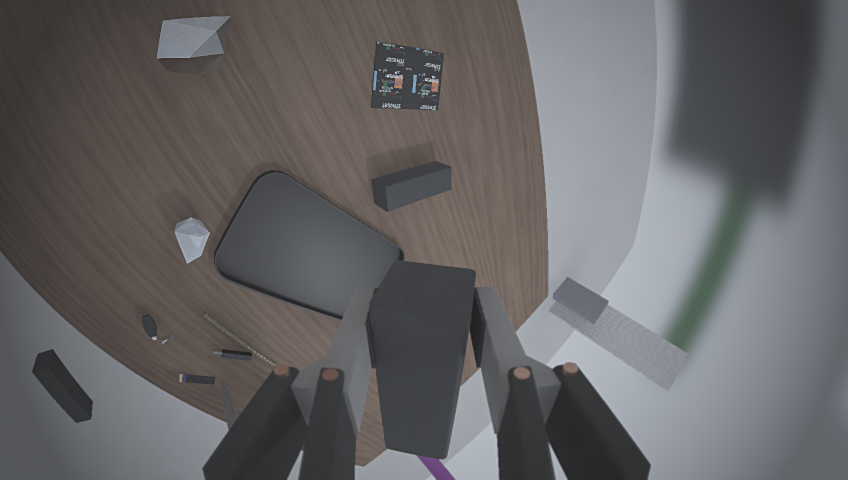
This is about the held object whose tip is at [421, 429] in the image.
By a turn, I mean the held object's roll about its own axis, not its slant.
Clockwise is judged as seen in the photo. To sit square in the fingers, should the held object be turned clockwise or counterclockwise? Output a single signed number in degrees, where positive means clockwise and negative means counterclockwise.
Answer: -12
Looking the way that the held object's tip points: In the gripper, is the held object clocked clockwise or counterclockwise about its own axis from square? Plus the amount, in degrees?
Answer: Clockwise, 12°
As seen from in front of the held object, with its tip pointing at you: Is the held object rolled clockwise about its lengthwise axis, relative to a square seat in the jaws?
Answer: No
